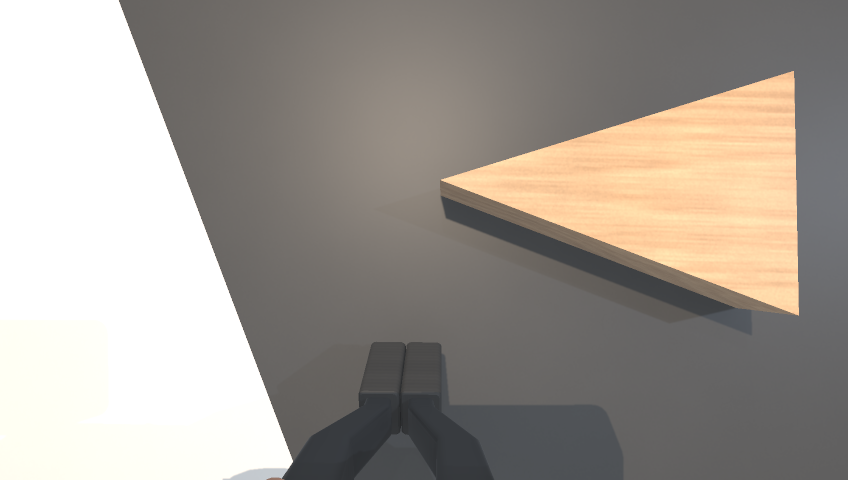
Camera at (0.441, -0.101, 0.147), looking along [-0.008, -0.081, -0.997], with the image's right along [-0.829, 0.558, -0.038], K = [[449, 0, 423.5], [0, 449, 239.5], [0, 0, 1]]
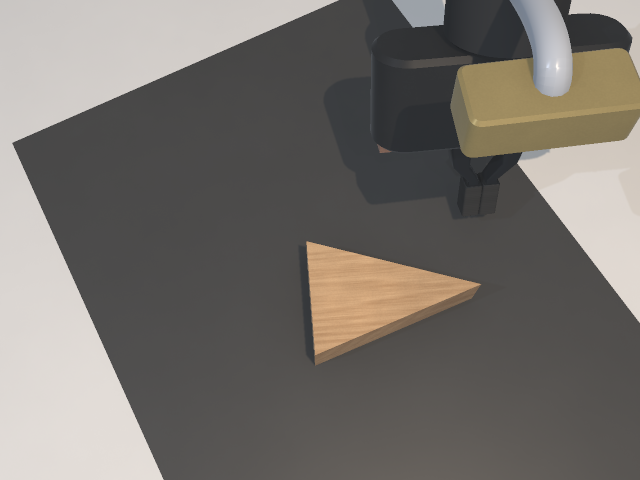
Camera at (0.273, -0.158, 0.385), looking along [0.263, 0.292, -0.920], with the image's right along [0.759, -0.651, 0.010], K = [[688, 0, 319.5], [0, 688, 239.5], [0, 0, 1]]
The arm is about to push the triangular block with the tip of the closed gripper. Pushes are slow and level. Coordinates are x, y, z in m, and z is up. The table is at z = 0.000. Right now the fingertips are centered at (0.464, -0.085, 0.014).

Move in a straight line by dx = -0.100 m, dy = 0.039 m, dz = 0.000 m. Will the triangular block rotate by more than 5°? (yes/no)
yes

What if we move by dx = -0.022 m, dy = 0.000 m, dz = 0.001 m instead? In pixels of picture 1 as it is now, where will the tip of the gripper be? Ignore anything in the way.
(468, 319)

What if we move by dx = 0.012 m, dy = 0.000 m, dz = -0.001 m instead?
(373, 382)

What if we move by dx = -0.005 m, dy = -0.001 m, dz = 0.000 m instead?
(420, 348)
